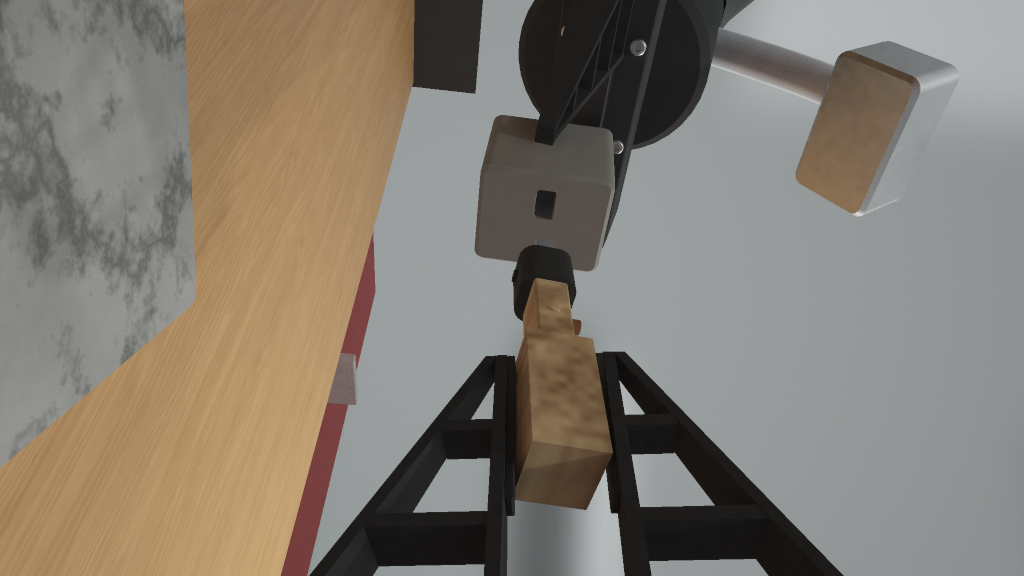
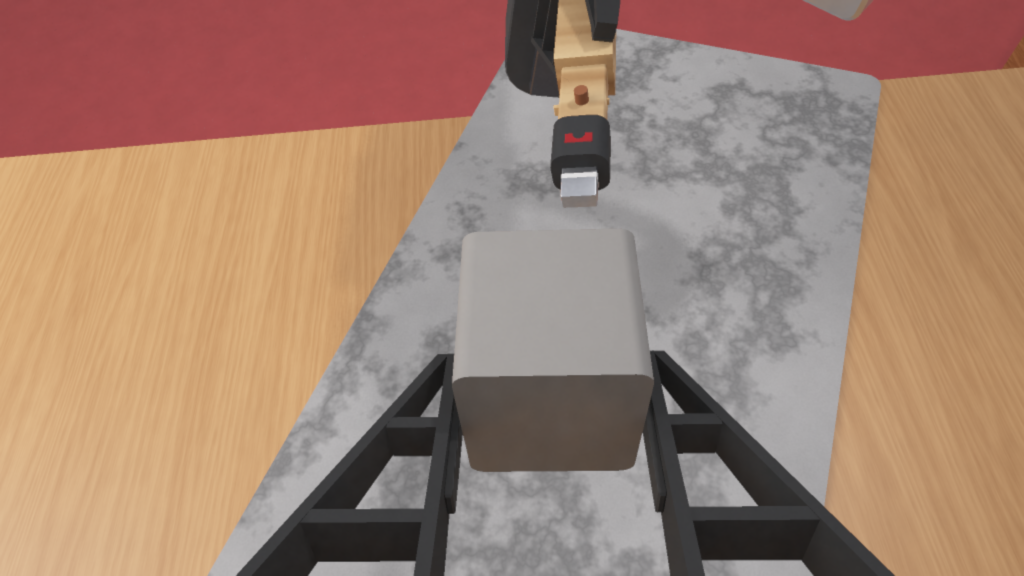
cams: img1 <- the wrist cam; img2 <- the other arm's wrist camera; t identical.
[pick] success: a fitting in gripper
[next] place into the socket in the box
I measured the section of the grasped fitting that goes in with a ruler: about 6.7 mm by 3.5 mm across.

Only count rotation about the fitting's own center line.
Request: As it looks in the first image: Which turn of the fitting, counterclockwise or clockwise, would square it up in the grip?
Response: Counterclockwise
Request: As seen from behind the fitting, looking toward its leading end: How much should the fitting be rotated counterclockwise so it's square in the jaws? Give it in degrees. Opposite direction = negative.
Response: 17
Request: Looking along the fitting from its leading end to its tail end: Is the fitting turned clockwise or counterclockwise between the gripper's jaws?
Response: Counterclockwise
